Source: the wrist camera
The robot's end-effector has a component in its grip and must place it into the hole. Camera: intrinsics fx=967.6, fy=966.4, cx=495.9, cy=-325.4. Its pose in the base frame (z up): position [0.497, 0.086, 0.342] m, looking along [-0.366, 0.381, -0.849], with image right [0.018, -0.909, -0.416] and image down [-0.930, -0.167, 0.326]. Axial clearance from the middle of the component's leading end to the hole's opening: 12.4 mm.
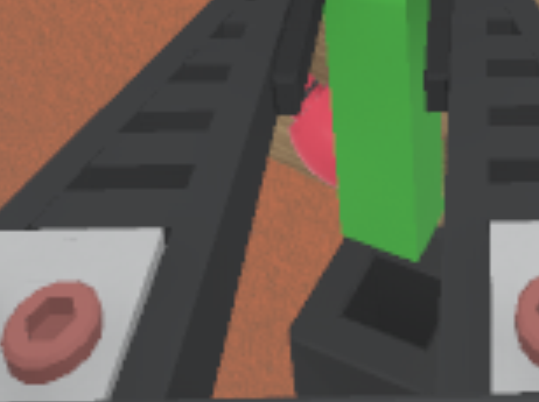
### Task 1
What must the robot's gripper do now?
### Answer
It's lined up and straight, so slide it straight in.

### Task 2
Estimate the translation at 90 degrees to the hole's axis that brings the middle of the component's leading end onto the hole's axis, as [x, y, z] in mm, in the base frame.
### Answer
[0.0, 0.0, -0.4]

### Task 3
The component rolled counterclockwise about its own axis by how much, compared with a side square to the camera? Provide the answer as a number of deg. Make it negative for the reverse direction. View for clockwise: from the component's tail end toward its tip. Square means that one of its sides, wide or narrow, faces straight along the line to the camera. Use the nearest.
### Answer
-30

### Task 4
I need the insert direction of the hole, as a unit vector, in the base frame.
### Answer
[-1.00, -0.03, 0.02]

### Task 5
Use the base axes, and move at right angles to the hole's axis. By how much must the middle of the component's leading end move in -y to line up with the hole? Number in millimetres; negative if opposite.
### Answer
0.0
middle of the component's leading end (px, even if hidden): (393, 226)
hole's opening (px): (399, 296)
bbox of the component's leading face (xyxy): [349, 195, 437, 260]
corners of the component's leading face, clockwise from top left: (373, 195), (437, 217), (414, 260), (349, 235)
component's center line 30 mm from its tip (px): (382, 29)
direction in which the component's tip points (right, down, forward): [0.00, 0.94, 0.34]
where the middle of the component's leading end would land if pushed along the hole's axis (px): (397, 298)
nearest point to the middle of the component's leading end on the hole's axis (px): (395, 224)
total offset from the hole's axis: 0.4 mm
